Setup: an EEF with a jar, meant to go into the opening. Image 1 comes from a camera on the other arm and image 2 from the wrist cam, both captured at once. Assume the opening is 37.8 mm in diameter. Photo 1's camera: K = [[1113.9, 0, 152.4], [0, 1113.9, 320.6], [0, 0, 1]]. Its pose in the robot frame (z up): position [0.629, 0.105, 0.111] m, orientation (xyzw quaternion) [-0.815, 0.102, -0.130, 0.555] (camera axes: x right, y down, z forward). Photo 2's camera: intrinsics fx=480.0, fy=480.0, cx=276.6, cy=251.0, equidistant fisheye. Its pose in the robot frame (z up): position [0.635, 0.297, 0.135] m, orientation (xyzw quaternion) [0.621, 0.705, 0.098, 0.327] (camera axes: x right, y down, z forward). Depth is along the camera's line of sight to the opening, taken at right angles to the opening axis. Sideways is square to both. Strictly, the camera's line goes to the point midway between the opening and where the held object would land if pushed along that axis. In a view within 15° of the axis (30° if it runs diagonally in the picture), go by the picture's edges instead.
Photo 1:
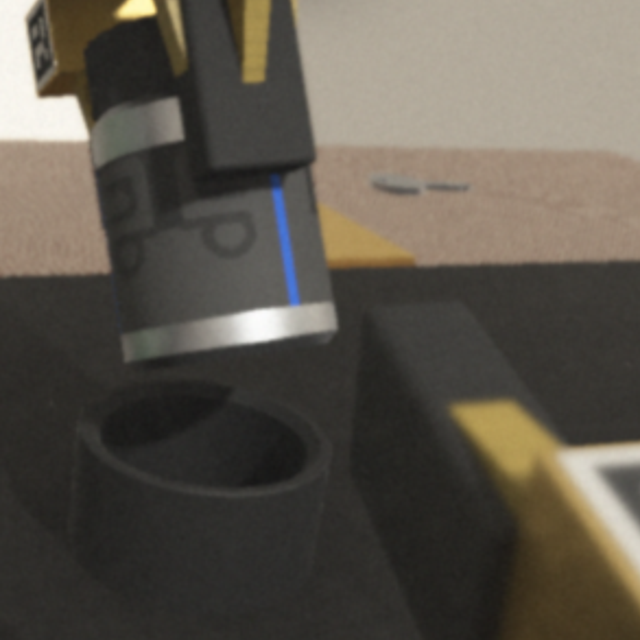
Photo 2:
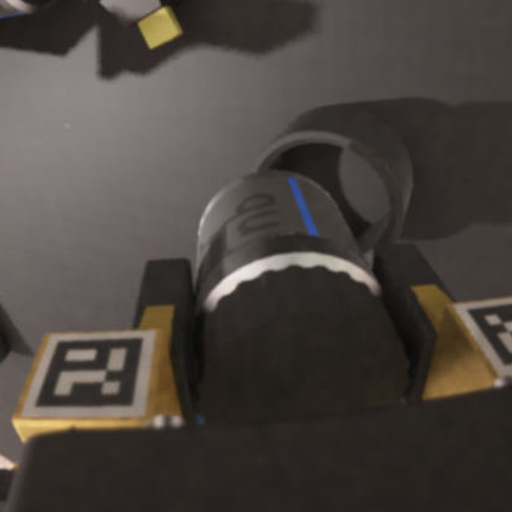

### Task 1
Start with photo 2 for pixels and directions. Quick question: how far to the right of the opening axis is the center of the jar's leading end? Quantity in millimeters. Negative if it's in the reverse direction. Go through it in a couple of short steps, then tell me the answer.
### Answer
Leading end at [270, 234], opening at [321, 208]
Gap along the axis ≈ 17.8 mm
Pushed straight in, it lands at [292, 201]
Its miss has a component of 28.0 px left
Scale that way ≈ 3.6 px/mm
Offset = 28.0 / 3.6 = 7.8 mm
=> -7.8

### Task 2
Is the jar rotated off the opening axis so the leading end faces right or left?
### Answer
left

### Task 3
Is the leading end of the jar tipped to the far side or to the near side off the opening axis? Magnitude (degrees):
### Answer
18° to the far side
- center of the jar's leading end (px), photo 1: [232, 357]
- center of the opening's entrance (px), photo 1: [204, 430]
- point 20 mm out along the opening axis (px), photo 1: [218, 327]
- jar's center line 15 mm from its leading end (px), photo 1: [218, 269]
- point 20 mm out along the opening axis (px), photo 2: [299, 247]
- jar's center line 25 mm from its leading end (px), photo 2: [282, 290]
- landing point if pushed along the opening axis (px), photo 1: [219, 452]

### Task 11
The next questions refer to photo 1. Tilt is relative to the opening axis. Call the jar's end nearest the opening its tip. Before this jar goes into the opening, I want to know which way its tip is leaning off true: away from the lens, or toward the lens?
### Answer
Toward the lens

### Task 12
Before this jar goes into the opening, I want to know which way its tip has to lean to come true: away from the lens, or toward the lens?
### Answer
Away from the lens
